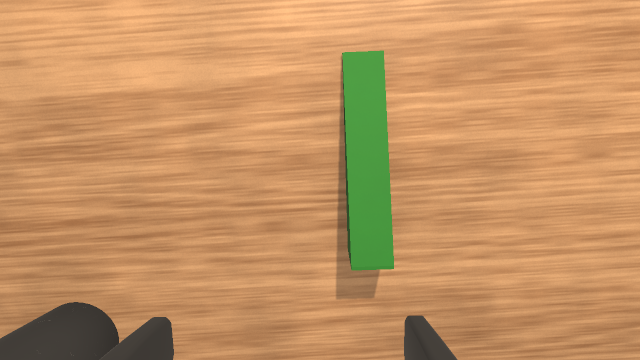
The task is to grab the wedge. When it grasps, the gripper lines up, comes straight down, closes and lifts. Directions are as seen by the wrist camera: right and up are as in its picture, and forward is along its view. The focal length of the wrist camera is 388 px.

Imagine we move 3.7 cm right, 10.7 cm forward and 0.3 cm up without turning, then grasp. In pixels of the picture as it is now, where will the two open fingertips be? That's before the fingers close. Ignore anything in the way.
[315, 251] and [429, 250]

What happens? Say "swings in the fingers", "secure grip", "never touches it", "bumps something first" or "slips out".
never touches it

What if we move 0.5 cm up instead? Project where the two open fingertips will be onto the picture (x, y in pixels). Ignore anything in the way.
[172, 319] and [404, 317]

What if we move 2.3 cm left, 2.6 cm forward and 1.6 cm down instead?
[132, 355] and [315, 354]
